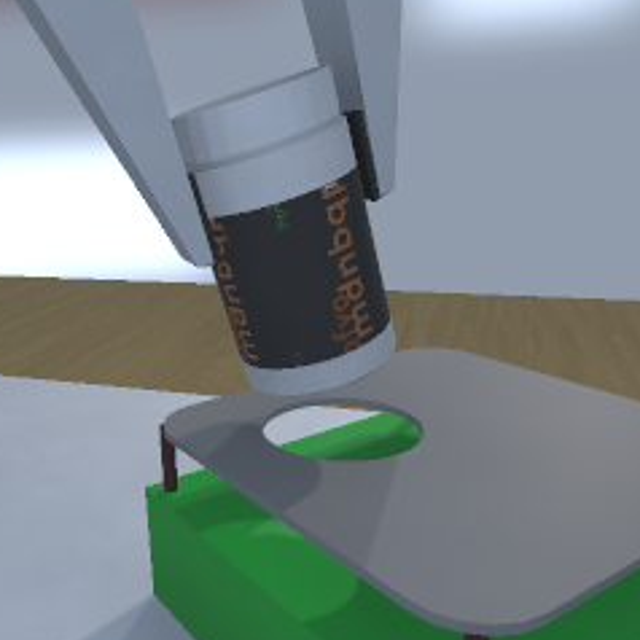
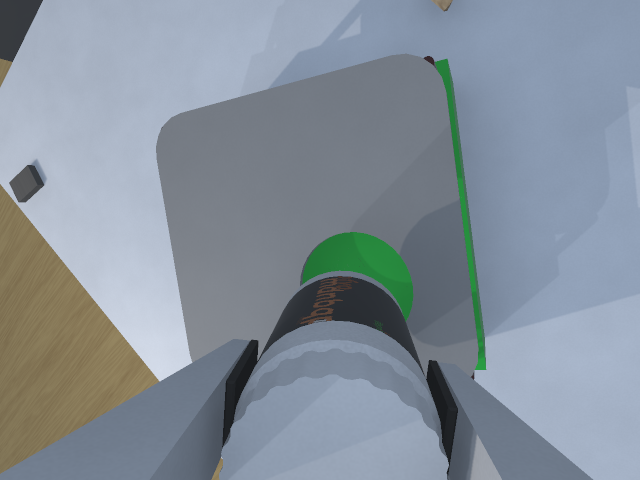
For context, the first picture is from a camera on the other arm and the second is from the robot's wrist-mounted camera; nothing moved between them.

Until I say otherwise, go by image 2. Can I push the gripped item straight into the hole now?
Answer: Not yet. Swing the gripped item's back end 16° left and 2° up in the image, pivoting on its leading end. Shift the gripped item 11 mm up in the image. Then guide it straight in.
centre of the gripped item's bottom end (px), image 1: [321, 362]
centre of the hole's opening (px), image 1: [341, 426]
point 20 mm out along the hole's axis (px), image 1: [343, 366]
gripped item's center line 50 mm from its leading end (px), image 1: [279, 211]
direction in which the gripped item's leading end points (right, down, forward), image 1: [0.30, 0.86, 0.41]
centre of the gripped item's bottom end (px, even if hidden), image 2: [342, 329]
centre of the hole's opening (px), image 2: [353, 290]
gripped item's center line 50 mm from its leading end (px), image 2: [338, 395]
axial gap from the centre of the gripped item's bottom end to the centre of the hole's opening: 18 mm
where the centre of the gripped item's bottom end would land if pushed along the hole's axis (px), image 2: [355, 316]
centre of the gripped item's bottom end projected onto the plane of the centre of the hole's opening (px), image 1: [320, 414]
